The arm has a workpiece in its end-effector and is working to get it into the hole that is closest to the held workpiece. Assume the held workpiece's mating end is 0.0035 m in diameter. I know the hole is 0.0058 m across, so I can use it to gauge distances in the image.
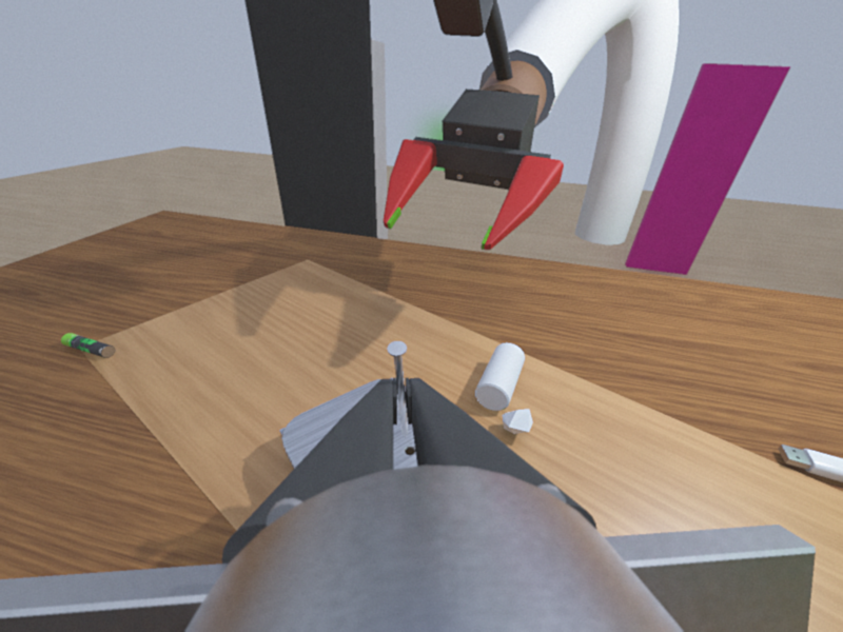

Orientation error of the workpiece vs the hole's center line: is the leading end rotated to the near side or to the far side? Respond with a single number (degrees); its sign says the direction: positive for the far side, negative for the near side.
9
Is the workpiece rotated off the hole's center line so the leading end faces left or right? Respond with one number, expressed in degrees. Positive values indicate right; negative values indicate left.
3
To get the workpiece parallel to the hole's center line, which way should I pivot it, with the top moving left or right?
right
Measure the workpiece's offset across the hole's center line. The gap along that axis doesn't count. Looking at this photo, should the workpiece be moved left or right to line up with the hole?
It should be moved right.
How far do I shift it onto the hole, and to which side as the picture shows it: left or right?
2.7 mm to the right
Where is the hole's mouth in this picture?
[409, 450]
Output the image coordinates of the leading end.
[405, 437]
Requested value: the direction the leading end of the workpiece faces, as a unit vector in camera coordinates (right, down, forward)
[0.01, 0.74, 0.67]
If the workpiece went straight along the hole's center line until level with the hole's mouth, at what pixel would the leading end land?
[405, 450]
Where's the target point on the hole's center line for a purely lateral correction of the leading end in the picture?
[410, 437]
